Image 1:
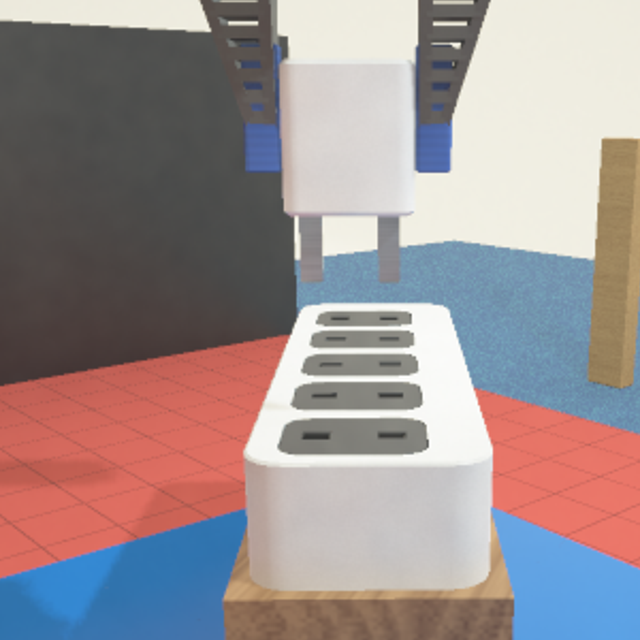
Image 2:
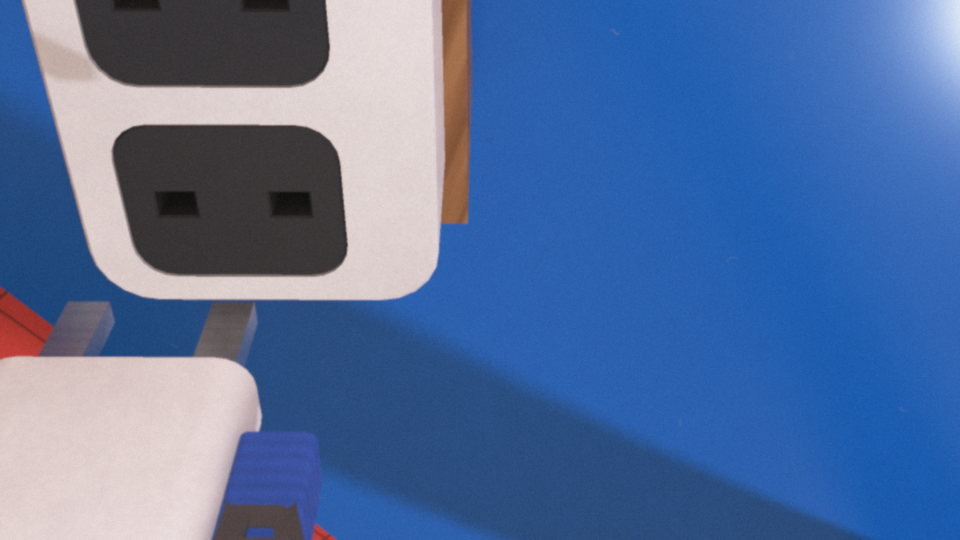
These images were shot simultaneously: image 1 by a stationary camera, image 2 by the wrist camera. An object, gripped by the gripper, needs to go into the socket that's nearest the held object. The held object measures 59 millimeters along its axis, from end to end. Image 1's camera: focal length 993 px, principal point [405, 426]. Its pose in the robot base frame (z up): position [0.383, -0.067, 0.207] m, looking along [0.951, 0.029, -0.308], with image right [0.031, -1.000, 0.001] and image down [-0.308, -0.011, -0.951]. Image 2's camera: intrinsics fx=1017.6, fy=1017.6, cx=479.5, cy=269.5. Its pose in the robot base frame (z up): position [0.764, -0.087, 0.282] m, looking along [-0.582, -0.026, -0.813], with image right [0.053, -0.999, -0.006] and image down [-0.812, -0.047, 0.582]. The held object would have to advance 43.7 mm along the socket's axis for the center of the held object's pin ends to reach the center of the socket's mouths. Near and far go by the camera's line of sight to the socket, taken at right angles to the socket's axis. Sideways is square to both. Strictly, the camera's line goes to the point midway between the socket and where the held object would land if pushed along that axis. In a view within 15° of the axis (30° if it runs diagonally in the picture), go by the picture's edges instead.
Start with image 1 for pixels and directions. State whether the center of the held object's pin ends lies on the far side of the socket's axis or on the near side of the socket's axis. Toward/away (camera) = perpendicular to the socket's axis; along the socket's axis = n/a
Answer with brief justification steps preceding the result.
Image 1: tip at [350, 281], socket at [354, 435]
Image 2: tip at [164, 310], socket at [233, 204]
Let g be the gap along the axis, d the offset away from image 1's camera, and s the offset to the right in image 1
s ≈ -0.2 mm
In image 1 it looks 44.0 mm out along the axis: 0.95 g + 0.32 d = 44.0
In image 2 it looks 18.8 mm out along the axis: 0.57 g - 0.73 d - 0.37 s = 18.8
Solving: g = 43.5 mm, d = 8.3 mm
Final answer: far side
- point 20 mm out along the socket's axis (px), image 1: [353, 368]
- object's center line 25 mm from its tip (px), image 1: [349, 191]
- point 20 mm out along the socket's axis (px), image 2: [210, 264]
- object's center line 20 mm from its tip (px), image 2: [126, 399]
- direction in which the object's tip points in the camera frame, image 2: [0.01, -0.58, 0.81]
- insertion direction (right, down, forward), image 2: [0.01, -0.58, 0.81]
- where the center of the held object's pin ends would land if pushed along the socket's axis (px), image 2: [224, 167]
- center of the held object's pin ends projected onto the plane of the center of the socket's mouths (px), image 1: [353, 426]

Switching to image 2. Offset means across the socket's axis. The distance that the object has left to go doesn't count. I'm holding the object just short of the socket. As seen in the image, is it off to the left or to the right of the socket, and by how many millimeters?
To the left, 4.1 mm

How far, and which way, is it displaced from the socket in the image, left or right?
4.1 mm left
